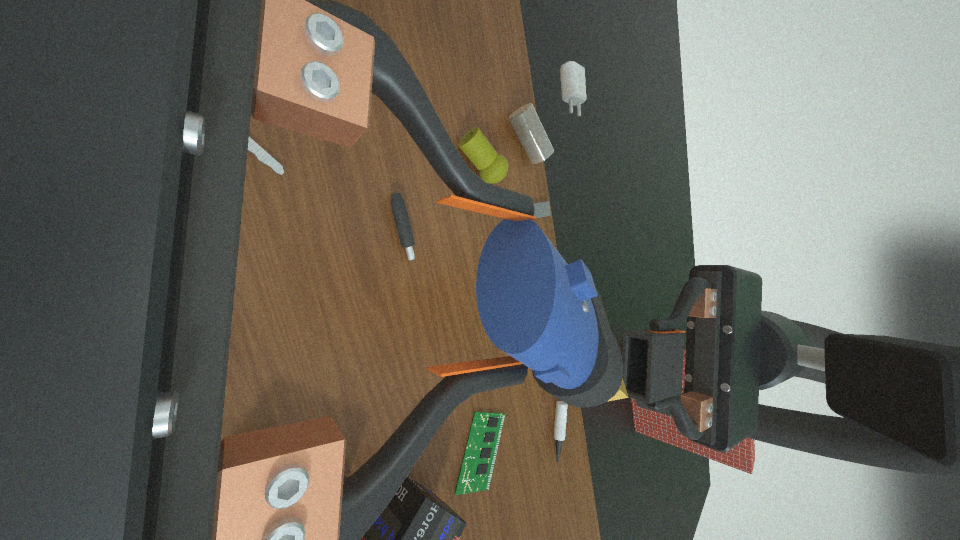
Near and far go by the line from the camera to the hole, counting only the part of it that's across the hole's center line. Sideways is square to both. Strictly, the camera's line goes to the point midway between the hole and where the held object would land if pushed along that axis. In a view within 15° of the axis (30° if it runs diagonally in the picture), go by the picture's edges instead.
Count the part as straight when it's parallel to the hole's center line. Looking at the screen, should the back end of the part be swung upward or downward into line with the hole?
downward
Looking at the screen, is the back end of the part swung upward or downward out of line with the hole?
upward
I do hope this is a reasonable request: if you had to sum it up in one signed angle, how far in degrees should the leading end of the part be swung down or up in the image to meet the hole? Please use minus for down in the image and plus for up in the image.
+19°
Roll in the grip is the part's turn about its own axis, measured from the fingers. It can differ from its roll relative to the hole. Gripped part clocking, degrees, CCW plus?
+26°
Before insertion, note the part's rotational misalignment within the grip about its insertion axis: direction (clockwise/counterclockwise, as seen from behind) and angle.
Counterclockwise, 26°
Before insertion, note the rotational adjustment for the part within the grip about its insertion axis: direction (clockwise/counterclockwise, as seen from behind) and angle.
Clockwise, 26°
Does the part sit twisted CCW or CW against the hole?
It sits twisted 30° CCW.
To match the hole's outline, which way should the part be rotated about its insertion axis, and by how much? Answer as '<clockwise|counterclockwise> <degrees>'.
clockwise 30
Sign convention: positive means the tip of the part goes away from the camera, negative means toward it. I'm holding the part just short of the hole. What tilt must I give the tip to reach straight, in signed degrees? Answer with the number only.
-21
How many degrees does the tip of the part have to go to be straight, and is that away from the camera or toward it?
21°, toward the camera
